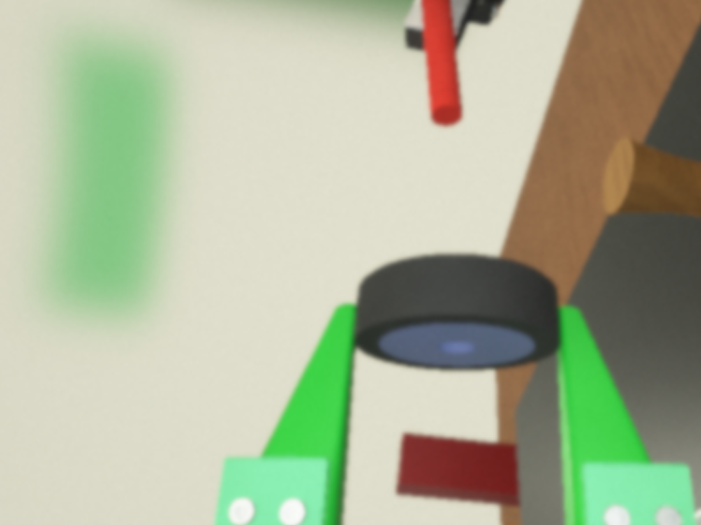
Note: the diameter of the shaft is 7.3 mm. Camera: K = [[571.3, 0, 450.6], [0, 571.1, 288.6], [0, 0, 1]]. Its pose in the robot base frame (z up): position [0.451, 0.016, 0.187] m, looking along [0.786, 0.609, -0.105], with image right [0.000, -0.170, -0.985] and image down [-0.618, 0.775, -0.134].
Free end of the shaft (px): (446, 116)
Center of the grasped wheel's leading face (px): (457, 293)
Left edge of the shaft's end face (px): (430, 117)
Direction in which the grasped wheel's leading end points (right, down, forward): [0.02, -0.93, 0.37]
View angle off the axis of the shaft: 51.2 degrees
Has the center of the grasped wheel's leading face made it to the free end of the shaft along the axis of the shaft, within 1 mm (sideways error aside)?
No
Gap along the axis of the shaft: 41.5 mm
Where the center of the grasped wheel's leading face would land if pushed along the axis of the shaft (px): (442, 120)
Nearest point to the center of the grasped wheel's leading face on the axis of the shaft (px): (462, 290)
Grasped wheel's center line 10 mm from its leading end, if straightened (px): (461, 342)
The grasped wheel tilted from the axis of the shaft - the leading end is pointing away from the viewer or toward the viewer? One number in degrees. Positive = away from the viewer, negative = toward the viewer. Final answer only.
-0.3
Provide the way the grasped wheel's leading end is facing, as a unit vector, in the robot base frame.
[0.86, -0.50, 0.07]
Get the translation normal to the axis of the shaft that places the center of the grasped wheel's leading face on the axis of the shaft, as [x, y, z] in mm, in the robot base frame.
[-0.6, -1.3, -0.8]
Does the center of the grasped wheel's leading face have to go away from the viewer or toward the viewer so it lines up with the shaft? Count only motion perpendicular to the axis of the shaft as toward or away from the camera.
Toward
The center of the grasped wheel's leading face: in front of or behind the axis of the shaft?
Behind
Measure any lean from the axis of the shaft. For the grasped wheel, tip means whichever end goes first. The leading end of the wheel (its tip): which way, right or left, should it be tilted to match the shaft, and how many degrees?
Left, 5.5°
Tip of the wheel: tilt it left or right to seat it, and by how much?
Left by 5.5°
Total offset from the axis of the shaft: 1.6 mm
